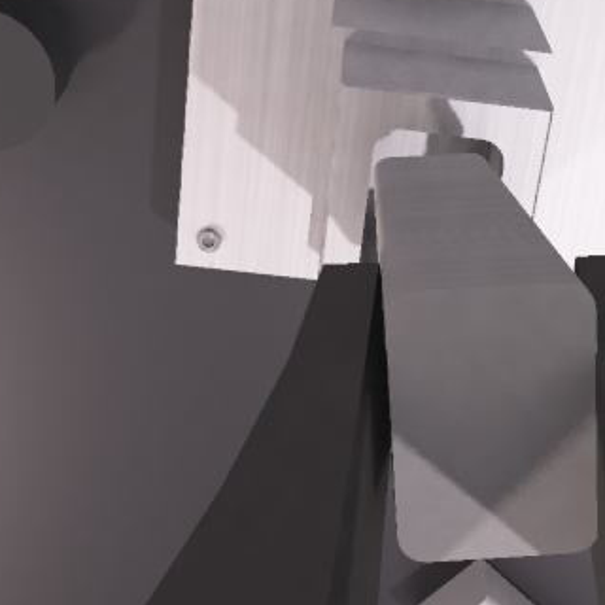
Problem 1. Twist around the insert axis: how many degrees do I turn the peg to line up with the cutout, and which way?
10°, clockwise
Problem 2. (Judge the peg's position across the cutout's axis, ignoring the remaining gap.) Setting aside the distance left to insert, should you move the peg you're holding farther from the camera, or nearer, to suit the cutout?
Farther
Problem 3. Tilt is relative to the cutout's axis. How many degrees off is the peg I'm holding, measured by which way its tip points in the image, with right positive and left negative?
-2°
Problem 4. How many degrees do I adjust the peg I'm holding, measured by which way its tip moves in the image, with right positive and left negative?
2°
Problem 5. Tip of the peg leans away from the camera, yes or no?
Yes
